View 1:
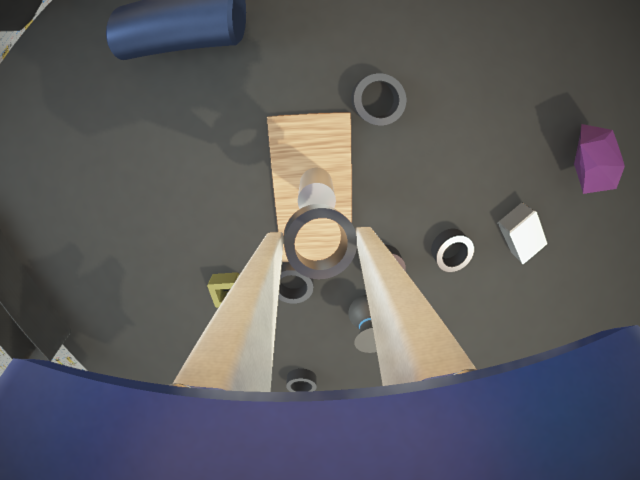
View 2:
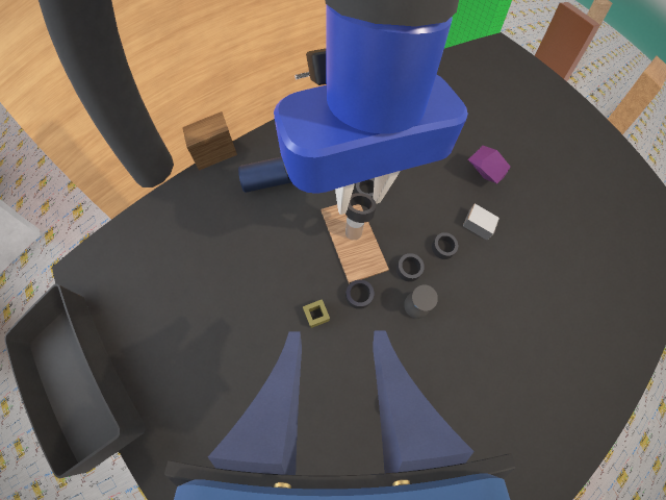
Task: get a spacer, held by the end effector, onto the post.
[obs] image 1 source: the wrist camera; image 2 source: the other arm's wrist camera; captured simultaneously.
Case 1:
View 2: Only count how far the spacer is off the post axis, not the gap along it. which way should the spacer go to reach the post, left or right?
left

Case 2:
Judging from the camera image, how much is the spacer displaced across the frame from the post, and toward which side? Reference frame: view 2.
2.3 mm toward the right

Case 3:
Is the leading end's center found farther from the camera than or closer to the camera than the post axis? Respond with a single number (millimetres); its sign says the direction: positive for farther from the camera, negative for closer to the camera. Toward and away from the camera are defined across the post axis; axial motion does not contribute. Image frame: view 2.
-5.1

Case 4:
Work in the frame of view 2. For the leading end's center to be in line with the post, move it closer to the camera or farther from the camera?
Farther

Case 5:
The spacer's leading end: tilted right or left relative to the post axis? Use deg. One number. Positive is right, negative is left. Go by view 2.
-0.9

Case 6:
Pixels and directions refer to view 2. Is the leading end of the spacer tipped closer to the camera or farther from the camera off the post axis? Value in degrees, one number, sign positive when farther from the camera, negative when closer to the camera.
-15.7

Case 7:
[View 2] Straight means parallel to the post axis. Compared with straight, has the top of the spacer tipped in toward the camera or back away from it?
It has tipped 15.7 degrees back away from the camera.
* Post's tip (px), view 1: (316, 201)
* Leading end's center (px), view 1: (316, 237)
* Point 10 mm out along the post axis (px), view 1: (316, 209)
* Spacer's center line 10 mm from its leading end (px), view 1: (321, 243)
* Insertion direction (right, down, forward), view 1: [-0.02, -0.48, 0.88]
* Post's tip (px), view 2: (355, 220)
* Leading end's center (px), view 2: (359, 212)
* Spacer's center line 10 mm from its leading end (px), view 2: (361, 204)
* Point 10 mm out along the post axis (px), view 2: (356, 214)
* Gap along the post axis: 24.4 mm
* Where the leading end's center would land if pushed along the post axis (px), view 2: (357, 225)
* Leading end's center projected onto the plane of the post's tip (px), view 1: (316, 212)
